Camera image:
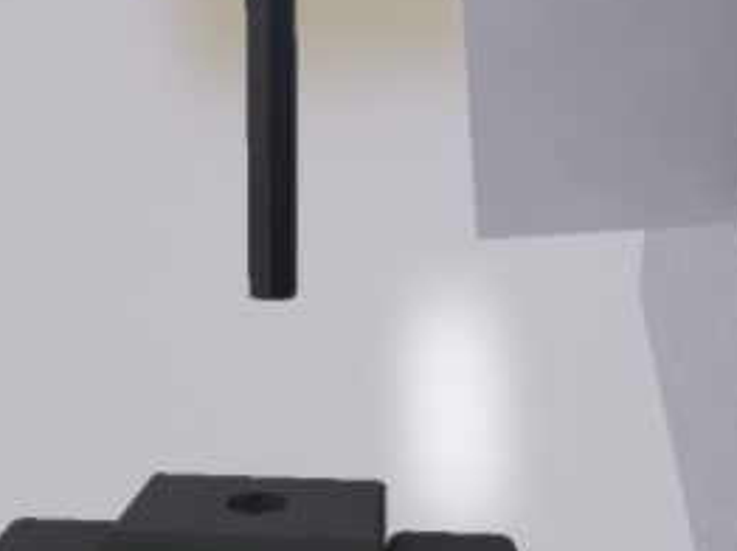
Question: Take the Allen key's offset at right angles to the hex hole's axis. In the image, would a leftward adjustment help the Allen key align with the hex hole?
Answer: Yes

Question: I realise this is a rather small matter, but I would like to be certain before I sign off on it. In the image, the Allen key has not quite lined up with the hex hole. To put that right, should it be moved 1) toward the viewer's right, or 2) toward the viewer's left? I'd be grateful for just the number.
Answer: 2

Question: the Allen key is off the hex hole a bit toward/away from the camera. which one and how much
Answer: away, 13.9 mm
